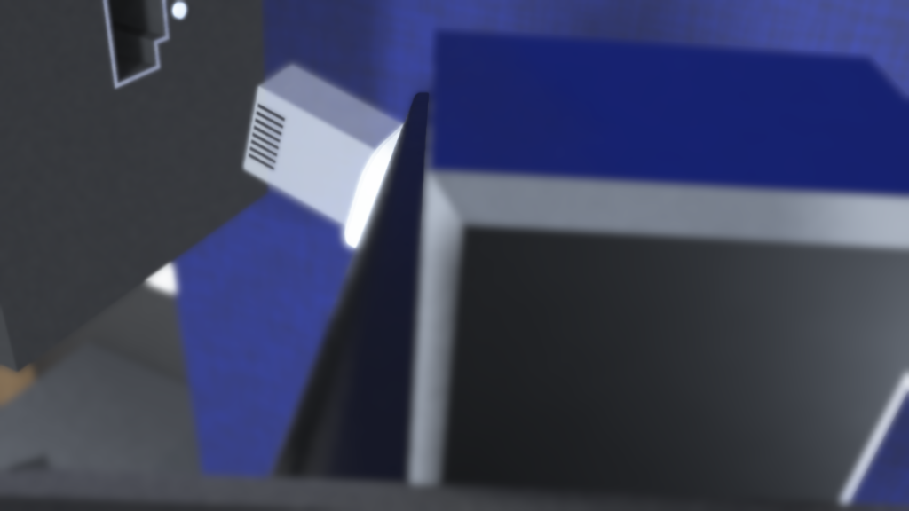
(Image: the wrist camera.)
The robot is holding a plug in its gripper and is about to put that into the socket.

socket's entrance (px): [132, 27]
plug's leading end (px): [266, 116]
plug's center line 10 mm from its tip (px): [340, 157]
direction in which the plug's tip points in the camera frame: [-0.87, -0.48, 0.13]
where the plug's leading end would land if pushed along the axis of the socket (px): [113, 69]
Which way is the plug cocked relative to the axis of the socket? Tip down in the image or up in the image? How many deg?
11.6° up
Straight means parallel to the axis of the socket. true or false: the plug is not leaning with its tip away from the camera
true
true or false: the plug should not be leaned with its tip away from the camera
false
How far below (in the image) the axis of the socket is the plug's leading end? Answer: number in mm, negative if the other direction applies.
5
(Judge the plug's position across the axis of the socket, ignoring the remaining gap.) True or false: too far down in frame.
True
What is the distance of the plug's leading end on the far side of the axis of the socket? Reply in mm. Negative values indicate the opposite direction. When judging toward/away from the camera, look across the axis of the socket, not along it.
-1
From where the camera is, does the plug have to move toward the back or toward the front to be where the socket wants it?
back
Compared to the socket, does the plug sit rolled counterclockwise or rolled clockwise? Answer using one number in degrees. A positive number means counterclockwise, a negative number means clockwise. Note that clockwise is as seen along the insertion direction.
2.9
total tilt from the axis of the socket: 14.7°
